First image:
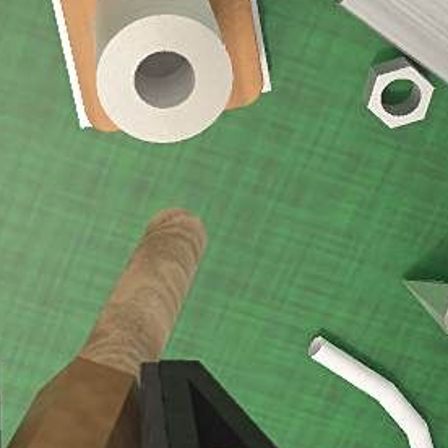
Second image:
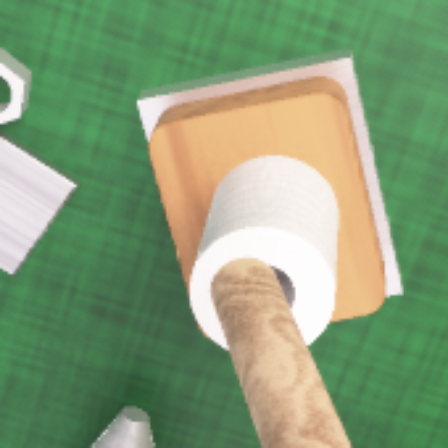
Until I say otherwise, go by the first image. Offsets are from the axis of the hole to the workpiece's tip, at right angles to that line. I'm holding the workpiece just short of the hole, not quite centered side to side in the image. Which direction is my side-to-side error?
Leftward.
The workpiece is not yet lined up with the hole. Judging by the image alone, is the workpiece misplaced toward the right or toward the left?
Toward the left
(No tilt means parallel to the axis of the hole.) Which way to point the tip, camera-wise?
Toward the camera.
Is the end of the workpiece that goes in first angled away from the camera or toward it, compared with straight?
away
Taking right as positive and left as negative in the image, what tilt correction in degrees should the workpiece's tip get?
-14°
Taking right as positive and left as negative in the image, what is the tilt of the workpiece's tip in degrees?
14°
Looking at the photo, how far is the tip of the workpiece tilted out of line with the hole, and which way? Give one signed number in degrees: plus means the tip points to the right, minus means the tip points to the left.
14°
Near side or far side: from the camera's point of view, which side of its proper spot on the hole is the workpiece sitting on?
Far side
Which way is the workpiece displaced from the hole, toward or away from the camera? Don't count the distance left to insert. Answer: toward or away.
away
